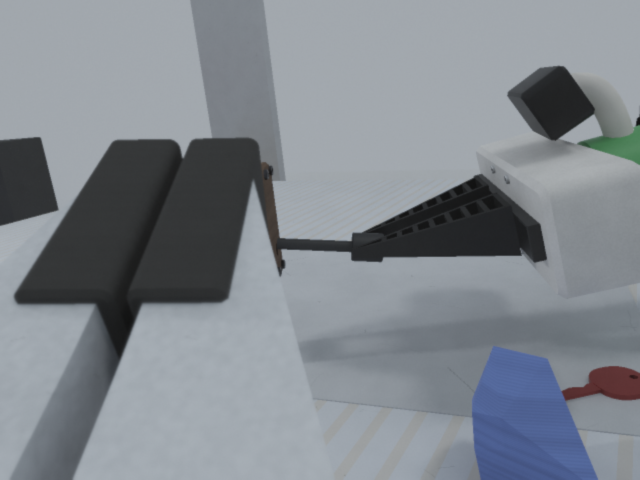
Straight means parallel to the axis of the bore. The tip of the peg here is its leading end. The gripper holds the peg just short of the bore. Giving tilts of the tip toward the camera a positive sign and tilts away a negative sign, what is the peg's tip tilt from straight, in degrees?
+7°
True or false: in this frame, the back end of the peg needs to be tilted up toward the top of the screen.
True
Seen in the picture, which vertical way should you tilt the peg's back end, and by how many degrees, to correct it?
Up, 6°
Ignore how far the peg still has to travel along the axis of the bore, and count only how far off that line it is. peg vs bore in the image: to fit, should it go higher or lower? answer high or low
low
